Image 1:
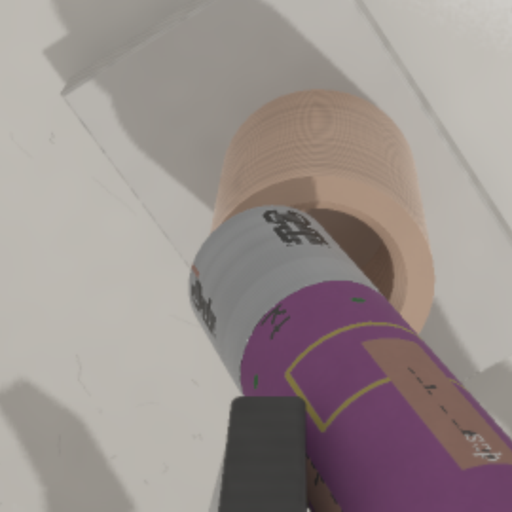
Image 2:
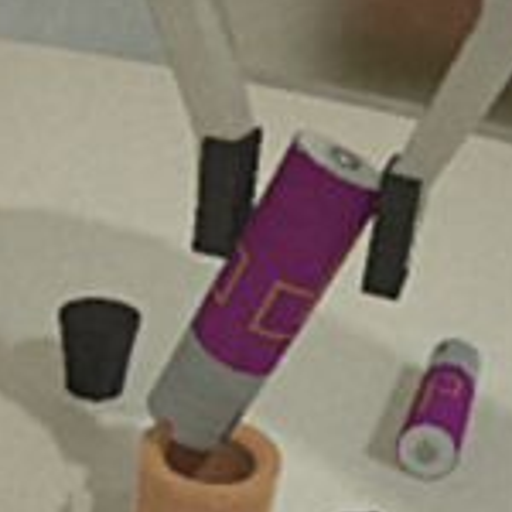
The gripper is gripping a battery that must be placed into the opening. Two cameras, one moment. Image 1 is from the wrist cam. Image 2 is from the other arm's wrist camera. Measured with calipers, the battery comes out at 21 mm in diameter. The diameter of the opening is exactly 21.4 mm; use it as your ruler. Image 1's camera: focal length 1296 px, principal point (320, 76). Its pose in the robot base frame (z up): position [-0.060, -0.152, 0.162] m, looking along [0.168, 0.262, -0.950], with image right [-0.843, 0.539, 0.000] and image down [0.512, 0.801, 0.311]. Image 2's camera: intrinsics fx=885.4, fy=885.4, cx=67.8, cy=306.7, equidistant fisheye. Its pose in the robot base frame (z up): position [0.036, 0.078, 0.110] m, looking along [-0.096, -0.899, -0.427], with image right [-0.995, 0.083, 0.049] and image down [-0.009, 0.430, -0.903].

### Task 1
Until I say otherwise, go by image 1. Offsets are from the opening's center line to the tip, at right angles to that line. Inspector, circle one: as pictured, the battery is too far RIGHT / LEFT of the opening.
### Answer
Left
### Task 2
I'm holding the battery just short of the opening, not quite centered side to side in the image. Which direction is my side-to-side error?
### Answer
Leftward.
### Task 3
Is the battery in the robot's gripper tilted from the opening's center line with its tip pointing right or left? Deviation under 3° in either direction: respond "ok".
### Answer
Left
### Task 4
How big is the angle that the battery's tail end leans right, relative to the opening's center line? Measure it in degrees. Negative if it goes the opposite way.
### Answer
+21
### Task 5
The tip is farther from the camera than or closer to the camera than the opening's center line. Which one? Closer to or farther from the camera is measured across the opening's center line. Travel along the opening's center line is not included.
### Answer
Closer
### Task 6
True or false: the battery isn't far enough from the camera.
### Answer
True
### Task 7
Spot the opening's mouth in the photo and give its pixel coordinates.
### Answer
(318, 283)
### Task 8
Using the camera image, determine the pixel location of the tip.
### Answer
(262, 275)
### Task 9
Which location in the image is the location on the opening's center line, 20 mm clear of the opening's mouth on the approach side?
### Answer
(318, 356)
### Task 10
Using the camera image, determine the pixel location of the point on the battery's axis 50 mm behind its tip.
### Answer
(416, 488)
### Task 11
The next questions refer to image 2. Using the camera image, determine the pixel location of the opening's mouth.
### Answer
(211, 451)
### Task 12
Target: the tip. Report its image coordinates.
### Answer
(187, 417)
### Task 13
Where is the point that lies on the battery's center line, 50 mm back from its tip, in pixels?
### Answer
(294, 242)
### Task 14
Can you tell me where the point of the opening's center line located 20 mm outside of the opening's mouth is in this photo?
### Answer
(223, 374)
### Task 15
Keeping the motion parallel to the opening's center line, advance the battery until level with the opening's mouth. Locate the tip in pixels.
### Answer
(185, 434)
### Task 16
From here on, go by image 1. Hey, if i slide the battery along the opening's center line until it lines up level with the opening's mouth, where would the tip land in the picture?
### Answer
(263, 259)
